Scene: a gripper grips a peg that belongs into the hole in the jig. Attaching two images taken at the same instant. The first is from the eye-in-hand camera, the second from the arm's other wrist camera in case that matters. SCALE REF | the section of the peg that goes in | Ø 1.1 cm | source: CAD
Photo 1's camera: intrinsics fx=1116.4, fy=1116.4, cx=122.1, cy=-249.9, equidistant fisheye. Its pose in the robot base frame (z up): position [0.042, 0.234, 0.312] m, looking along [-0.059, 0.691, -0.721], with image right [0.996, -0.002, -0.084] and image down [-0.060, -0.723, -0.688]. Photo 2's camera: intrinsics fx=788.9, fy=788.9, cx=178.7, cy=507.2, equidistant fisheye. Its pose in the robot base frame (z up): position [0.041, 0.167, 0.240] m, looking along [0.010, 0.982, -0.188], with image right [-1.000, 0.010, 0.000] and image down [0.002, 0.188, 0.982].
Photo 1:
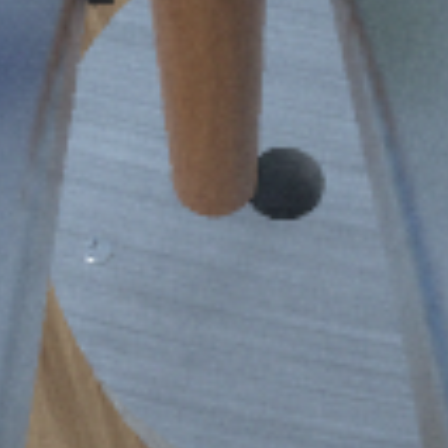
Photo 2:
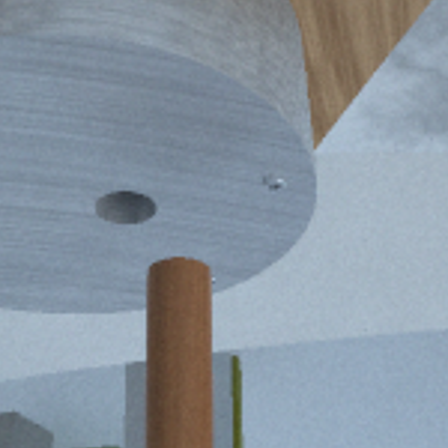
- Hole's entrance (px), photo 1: (284, 183)
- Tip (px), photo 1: (214, 178)
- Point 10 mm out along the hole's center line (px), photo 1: (287, 157)
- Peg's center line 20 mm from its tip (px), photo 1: (212, 114)
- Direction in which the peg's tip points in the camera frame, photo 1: [0.08, 0.69, 0.72]
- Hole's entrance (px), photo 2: (125, 208)
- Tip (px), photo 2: (179, 272)
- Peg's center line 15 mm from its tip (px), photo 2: (179, 352)
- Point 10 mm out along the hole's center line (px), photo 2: (123, 254)
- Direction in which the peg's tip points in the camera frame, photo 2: [0.00, -0.98, 0.19]
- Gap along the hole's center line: 17 mm
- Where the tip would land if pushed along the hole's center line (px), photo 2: (179, 192)
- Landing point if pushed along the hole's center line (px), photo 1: (216, 220)
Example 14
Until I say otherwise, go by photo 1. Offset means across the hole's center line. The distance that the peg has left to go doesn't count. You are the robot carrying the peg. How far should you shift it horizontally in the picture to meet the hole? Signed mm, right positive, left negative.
+10 mm
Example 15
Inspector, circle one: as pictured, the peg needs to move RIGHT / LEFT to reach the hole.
Right
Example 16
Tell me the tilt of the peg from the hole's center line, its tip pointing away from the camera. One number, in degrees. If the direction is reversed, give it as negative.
0.0
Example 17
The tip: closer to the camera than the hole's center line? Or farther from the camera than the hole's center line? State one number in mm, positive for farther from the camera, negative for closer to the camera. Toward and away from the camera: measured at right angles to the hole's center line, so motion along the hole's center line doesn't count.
-6
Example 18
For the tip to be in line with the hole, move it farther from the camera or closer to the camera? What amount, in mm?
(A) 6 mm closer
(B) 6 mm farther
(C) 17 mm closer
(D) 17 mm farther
B
